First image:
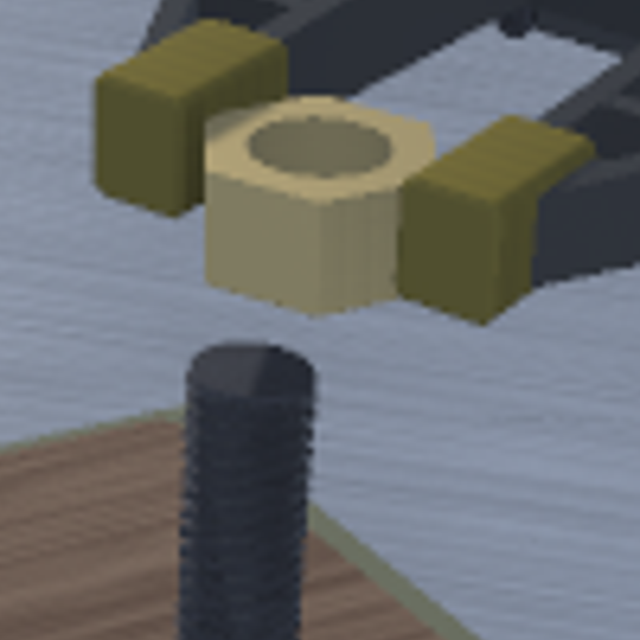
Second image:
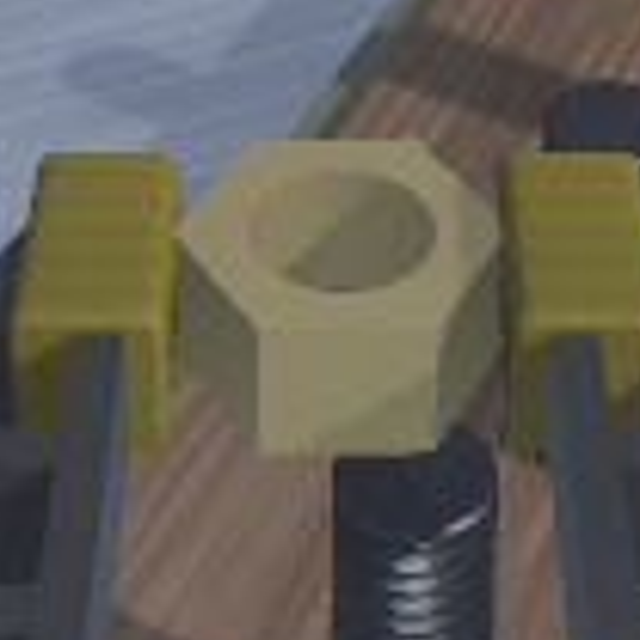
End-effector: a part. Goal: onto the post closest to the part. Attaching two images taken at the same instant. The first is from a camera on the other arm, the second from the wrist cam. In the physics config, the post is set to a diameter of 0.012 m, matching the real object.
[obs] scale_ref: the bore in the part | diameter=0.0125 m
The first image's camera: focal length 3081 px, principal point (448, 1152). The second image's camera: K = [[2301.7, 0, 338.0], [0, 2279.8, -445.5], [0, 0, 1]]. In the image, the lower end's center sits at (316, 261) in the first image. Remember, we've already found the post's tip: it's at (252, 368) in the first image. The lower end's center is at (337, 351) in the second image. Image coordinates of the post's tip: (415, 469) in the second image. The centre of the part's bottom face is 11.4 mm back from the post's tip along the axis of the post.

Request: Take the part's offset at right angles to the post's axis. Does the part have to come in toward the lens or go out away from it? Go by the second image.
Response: out
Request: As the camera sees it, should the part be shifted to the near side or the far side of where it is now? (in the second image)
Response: the far side
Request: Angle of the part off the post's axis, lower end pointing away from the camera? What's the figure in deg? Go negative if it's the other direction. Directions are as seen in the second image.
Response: -2
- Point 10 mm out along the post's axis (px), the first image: (258, 261)
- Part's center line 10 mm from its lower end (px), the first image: (320, 149)
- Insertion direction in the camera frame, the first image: [-0.09, 0.76, 0.64]
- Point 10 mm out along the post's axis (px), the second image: (417, 359)
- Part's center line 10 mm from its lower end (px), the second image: (341, 231)
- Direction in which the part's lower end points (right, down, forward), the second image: [-0.02, 0.93, 0.38]
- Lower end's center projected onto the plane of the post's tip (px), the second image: (337, 478)
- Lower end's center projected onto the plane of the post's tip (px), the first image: (308, 384)
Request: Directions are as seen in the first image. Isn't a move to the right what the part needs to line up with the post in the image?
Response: No
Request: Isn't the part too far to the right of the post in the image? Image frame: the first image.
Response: Yes
